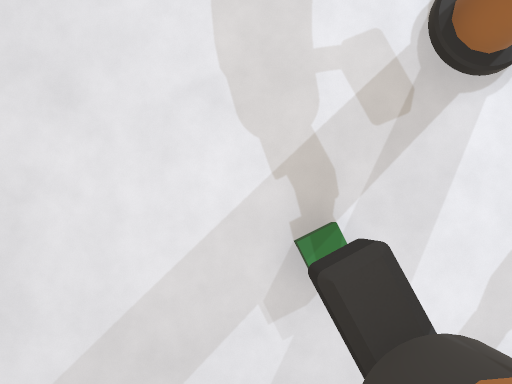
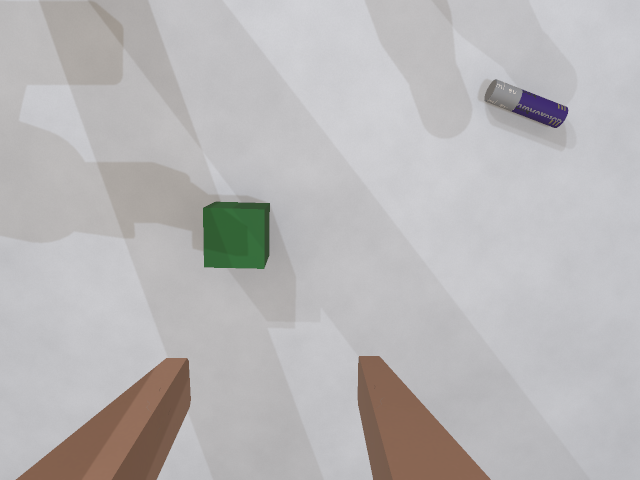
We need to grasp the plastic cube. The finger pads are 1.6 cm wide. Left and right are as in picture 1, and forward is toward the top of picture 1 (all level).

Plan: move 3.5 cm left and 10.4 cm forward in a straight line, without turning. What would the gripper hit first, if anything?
Nothing
